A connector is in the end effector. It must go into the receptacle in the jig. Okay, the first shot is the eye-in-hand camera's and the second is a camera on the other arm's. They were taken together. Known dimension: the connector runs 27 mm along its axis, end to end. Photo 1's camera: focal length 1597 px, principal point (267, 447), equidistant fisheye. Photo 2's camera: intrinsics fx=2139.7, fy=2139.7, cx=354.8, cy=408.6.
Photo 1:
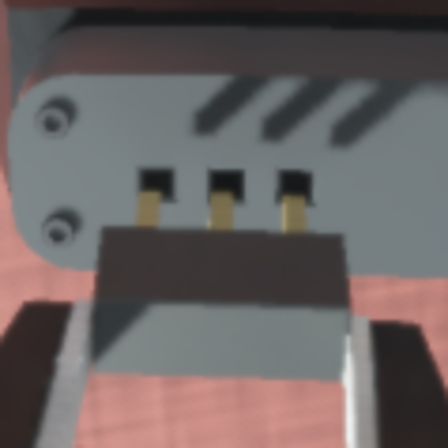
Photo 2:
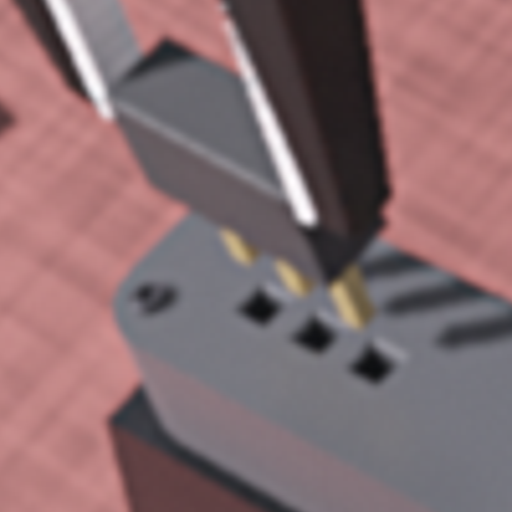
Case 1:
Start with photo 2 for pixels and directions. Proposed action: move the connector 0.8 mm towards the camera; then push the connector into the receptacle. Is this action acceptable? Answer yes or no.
No. Tilt the connector's rear end 3° right and 4° away from the camera, pivoting on its leading end. Roll it 2° counterclockwise, as seen from its rear end. Then make that move, and push it straight in.
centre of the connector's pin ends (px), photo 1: (221, 203)
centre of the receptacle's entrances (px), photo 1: (227, 185)
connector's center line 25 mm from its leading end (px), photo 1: (220, 330)
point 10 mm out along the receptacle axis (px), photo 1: (224, 223)
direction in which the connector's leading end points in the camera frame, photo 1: [-0.02, -0.62, 0.78]
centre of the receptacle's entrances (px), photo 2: (318, 332)
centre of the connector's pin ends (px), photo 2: (304, 284)
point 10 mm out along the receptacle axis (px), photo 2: (294, 269)
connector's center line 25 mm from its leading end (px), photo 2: (229, 126)
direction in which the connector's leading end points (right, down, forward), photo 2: [0.26, 0.54, 0.80]
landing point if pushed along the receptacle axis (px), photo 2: (320, 326)
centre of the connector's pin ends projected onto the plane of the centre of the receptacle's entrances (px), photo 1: (223, 179)
